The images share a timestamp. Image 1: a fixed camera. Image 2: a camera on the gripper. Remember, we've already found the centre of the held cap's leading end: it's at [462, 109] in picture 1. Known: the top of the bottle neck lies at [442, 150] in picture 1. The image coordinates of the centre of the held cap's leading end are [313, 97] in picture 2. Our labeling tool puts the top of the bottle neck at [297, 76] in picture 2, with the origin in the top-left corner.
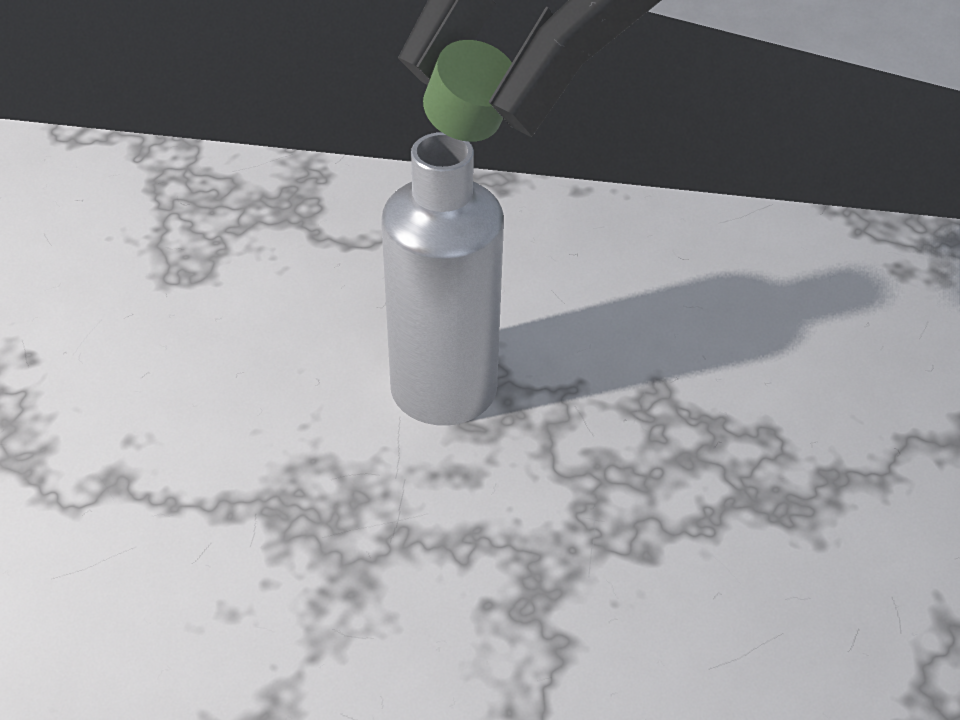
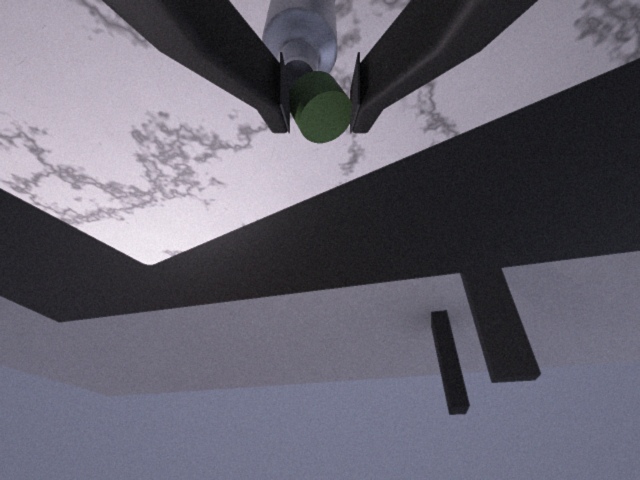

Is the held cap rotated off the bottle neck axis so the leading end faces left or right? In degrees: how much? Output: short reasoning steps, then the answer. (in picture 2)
Leading end at [313, 97]
10 mm back along its center line: [321, 110]
If it were straight, that would be at [312, 111]
The difference has a component of 8.6 px right
At about 2.44 px/mm, that's 8.6 / 2.44 = 3.5 mm
Its back end leans asin(3.5 / 10) = 20° that way, so its leading end points left
Answer: 20 degrees left

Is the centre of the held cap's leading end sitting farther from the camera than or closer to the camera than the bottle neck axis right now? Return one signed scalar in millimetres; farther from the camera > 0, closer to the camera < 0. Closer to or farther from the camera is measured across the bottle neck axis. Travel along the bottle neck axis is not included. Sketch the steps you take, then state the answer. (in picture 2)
Picture 2: leading end at [313, 97], bottle neck at [297, 76]
Picture 1: leading end at [462, 109], bottle neck at [442, 150]
Let g be the gap along the axis, d the offset away from picture 2's camera, and s the offset to the right in picture 2
s ≈ 7.3 mm
In picture 2 it looks 7.3 mm out along the axis: 0.47 g + 0.88 d - 0.04 s = 7.3
In picture 1 it looks 11.6 mm out along the axis: 0.79 g - 0.43 d - 0.44 s = 11.6
Solving: g = 18.2 mm, d = -1.1 mm
Answer: -1.1

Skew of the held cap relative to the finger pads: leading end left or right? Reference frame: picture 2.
Left

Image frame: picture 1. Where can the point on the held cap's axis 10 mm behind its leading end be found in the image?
[472, 86]

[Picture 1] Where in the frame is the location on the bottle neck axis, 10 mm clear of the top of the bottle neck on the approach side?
[442, 123]

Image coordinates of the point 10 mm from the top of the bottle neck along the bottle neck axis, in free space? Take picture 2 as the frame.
[296, 88]

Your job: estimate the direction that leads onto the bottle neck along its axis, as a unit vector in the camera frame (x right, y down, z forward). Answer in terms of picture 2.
[0.00, -0.80, 0.60]

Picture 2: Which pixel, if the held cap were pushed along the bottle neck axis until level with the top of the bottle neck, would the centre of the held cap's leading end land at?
[313, 76]

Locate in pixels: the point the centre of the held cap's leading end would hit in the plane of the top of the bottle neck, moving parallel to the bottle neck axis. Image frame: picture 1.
[461, 159]
